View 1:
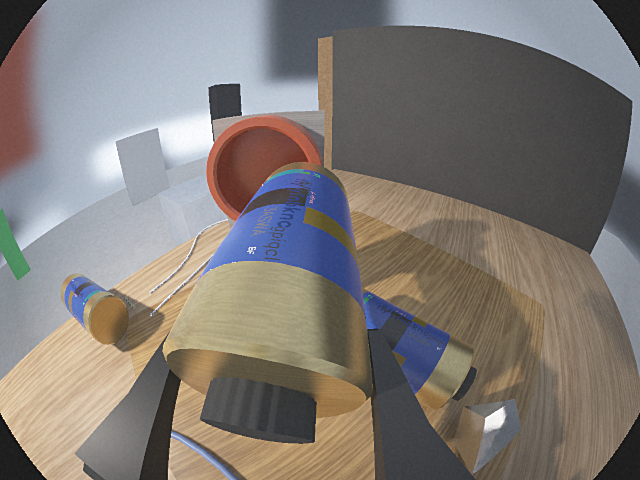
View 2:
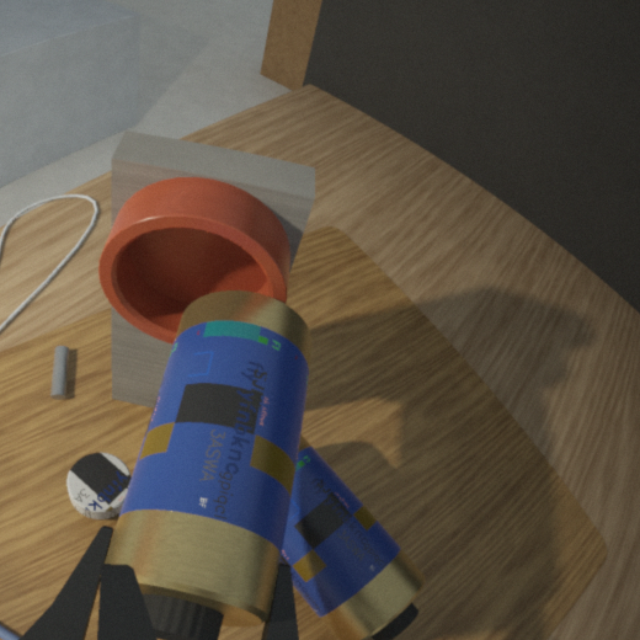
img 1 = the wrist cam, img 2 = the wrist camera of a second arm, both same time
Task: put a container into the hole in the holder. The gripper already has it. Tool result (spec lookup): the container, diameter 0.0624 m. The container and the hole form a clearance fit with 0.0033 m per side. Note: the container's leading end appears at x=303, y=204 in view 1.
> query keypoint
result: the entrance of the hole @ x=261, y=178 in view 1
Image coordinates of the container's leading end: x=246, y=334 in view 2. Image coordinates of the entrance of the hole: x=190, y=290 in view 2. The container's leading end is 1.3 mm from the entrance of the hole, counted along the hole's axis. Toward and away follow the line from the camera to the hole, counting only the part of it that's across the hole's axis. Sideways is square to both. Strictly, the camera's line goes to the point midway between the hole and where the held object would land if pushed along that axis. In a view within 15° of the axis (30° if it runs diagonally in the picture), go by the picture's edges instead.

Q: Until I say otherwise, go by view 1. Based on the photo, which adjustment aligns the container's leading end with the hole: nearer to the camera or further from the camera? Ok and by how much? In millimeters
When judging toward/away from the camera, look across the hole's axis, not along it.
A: Nearer, 6 mm

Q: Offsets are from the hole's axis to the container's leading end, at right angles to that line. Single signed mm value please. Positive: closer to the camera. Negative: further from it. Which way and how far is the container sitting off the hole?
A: -6

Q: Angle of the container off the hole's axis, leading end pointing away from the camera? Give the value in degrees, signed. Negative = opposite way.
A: -1
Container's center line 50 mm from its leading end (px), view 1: x=293, y=244
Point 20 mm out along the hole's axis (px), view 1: x=253, y=188
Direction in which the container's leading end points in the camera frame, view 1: [0.04, -0.56, 0.83]
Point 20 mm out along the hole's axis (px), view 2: x=182, y=325
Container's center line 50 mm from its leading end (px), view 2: x=226, y=426
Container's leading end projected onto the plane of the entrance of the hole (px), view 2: x=246, y=332
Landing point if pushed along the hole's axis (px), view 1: x=303, y=203
